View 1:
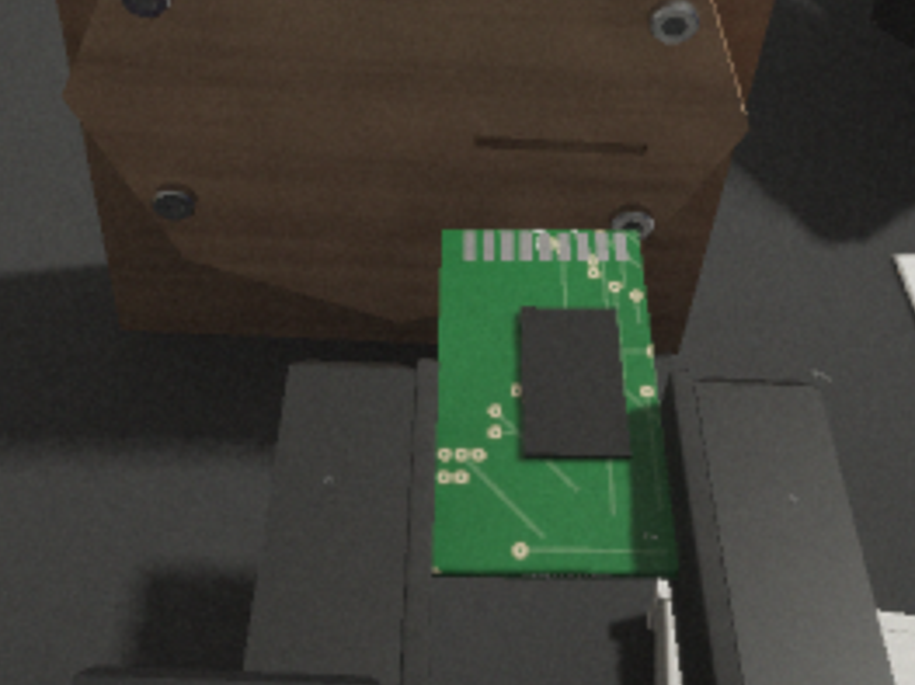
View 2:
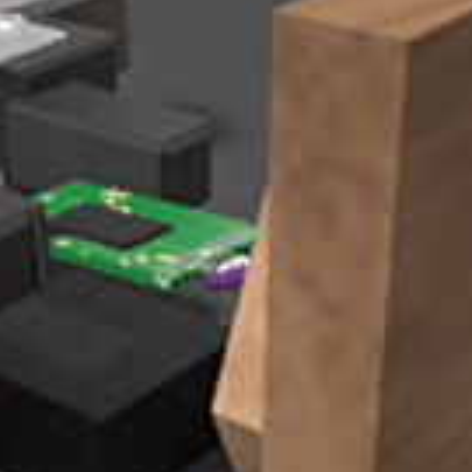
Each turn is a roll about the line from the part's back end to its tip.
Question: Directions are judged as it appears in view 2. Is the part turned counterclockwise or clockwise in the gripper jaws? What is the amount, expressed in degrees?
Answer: clockwise, 4°
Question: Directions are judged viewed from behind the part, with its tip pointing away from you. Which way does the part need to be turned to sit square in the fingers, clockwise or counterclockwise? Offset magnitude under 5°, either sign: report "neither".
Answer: neither
